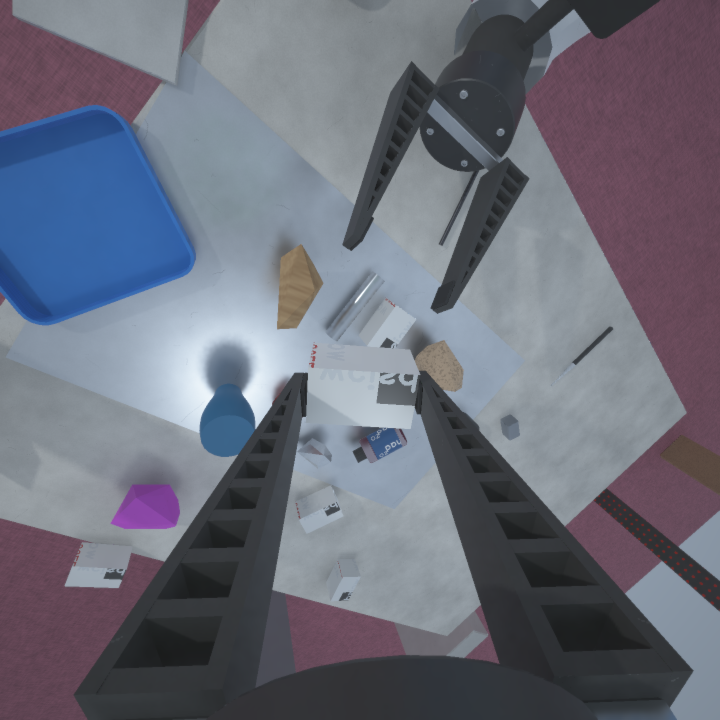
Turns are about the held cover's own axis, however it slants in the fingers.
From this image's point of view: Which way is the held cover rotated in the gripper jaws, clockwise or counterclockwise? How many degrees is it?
Clockwise, 5°

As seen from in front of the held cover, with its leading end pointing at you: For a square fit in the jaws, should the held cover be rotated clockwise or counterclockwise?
Clockwise
